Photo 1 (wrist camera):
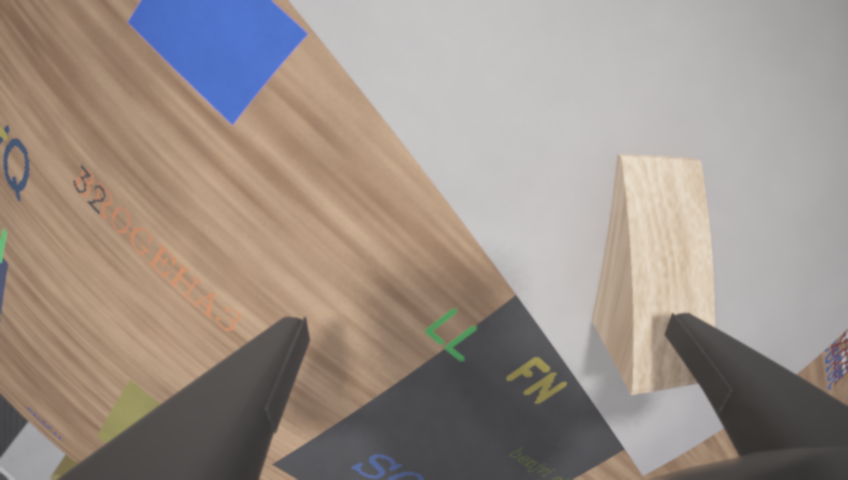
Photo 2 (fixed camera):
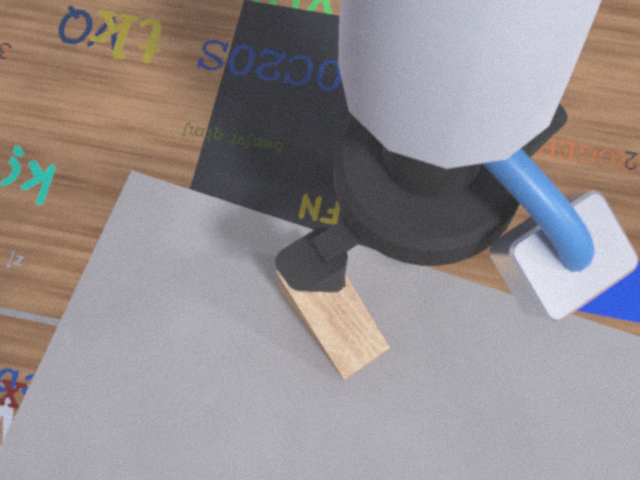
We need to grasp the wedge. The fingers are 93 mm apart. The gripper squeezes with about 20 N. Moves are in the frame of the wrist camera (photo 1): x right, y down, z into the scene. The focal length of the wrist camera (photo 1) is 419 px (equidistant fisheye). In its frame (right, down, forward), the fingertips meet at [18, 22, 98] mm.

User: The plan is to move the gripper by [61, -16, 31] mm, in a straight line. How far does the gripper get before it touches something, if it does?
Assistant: About 19 mm

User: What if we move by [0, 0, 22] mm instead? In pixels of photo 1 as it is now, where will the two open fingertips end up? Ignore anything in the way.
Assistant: [327, 313] and [629, 311]

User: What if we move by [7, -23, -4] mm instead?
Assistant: [330, 235] and [697, 238]
